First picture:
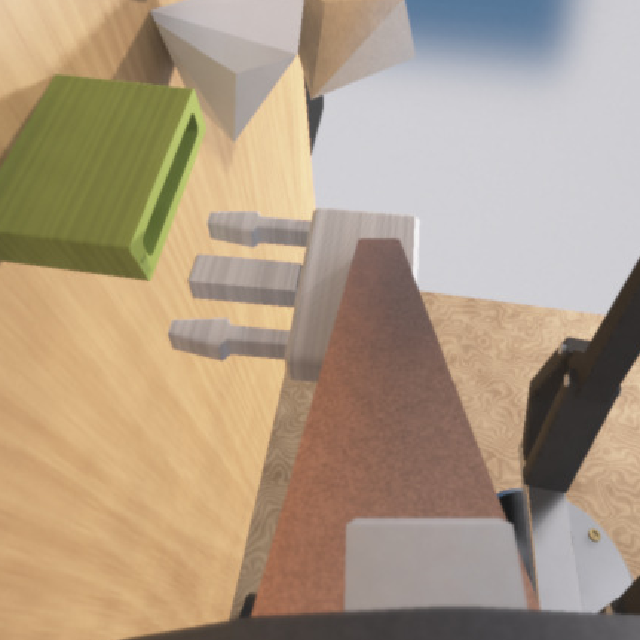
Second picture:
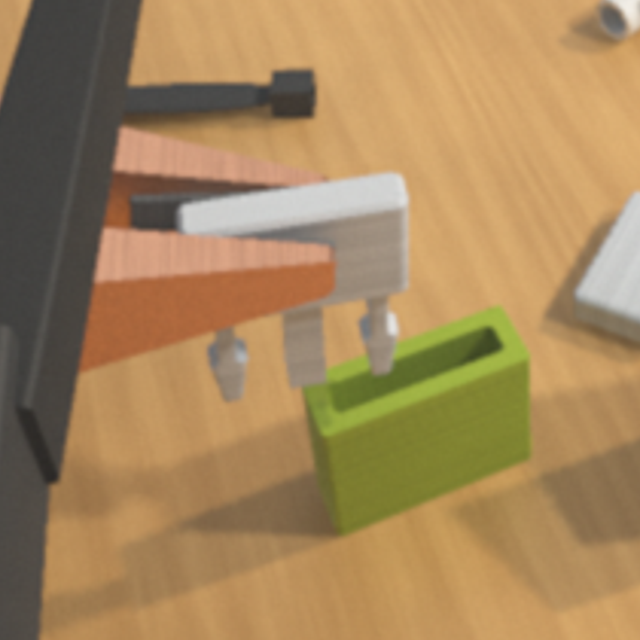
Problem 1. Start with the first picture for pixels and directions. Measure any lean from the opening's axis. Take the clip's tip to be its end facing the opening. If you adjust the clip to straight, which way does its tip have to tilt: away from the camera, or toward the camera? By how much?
Away from the camera, 2 degrees
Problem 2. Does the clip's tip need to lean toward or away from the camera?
It needs to lean away from the camera.
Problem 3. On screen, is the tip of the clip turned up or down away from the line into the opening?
down
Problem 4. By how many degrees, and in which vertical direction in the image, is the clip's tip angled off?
2° down
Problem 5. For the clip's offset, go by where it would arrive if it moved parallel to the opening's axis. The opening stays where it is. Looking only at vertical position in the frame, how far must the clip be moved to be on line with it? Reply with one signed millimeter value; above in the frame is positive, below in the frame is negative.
+19.7 mm
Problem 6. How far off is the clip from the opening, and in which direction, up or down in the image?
19.7 mm down
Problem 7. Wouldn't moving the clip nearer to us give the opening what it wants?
No
